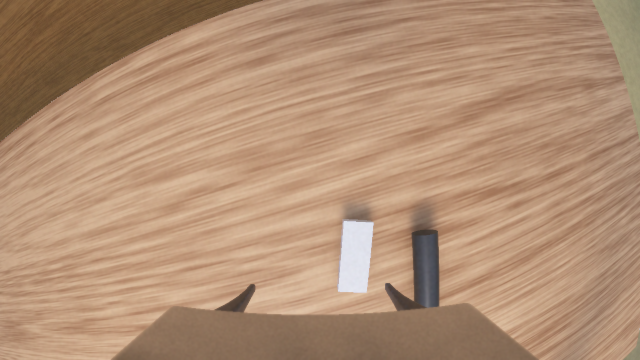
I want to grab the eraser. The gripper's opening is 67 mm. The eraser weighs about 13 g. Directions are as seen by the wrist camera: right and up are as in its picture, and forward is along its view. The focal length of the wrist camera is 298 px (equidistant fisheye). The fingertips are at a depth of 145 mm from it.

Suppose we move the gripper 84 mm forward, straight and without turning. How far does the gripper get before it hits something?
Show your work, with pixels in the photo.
Path of the gripper's tip: (320, 288) to (319, 250)
Height above the table: 90 mm to 5 mm
After 78 mm, a finger hits the eraser at (365, 249).
Answer: About 78 mm
